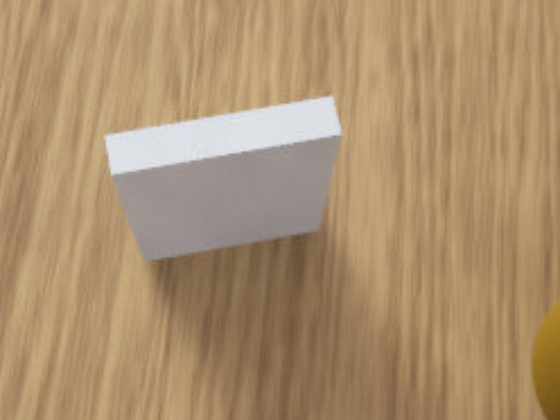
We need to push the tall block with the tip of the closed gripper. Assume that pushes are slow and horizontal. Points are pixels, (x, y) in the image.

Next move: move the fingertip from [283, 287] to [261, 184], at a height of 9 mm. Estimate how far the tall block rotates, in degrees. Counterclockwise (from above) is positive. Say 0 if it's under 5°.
27
